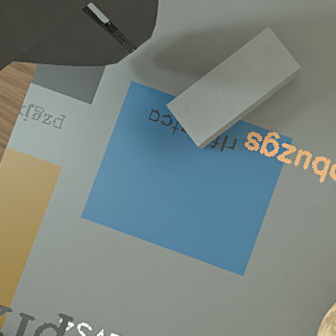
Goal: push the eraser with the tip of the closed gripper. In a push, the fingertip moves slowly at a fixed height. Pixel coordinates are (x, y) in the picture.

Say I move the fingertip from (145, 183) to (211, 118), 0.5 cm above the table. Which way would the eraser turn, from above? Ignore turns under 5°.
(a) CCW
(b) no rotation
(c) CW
b
